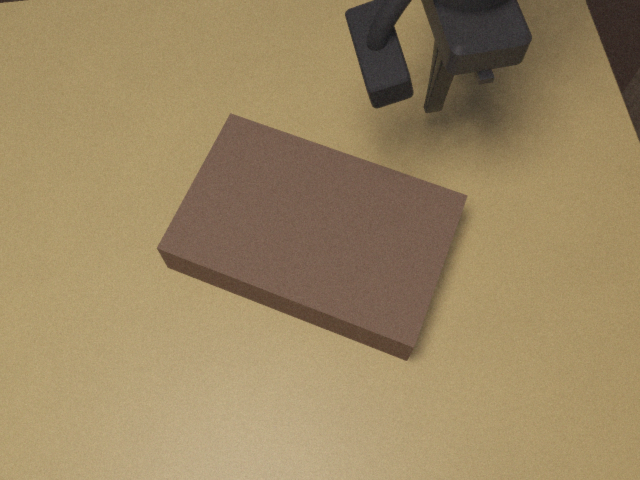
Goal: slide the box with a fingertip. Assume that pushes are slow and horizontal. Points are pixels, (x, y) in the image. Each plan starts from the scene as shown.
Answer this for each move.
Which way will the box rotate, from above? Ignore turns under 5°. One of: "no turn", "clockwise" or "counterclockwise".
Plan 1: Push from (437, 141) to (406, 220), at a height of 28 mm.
clockwise
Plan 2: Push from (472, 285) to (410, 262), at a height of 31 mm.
no turn
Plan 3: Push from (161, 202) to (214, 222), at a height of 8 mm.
no turn
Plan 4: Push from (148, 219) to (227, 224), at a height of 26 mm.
no turn
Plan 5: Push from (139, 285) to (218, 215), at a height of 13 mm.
clockwise
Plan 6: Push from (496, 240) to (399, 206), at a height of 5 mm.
counterclockwise
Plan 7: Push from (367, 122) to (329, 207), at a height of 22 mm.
no turn
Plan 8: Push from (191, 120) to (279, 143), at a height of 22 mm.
clockwise
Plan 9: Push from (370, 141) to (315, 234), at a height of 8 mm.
no turn
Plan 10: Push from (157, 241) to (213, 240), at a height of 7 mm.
no turn
